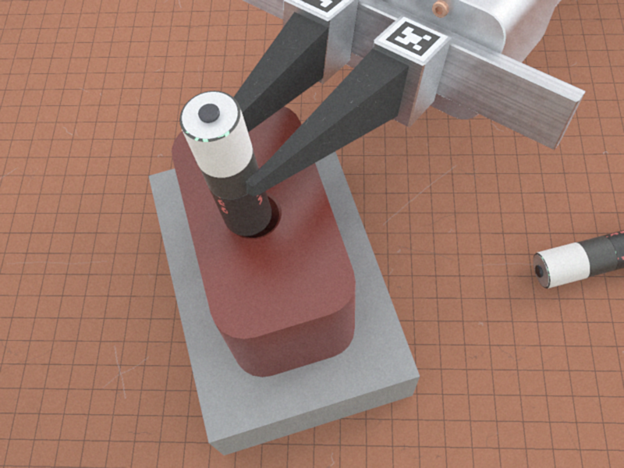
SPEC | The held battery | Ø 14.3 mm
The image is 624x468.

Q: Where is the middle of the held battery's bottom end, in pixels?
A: [247, 214]

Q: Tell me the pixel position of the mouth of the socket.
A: [253, 213]

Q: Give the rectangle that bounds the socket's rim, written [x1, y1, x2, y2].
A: [228, 191, 278, 236]

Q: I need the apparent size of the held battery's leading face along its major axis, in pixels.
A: 48 px

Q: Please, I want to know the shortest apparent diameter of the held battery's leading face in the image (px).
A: 42 px

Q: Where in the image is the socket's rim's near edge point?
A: [260, 235]

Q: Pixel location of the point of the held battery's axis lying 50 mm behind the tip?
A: [209, 114]

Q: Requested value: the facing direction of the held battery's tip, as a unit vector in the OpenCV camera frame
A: [0.09, 0.43, 0.90]

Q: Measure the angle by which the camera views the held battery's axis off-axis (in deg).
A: 29°

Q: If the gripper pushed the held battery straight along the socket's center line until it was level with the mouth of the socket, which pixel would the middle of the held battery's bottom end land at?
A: [249, 219]

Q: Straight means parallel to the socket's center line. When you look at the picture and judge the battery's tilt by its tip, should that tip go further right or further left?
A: The tip should go further left.

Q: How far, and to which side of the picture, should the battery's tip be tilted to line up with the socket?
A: 2° to the left

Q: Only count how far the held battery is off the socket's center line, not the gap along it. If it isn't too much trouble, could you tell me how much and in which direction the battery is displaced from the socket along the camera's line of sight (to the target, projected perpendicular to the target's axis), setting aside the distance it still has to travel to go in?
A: 1.5 mm toward the camera

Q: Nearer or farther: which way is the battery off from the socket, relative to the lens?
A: Nearer

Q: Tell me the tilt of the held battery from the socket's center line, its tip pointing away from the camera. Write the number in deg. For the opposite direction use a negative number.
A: -1
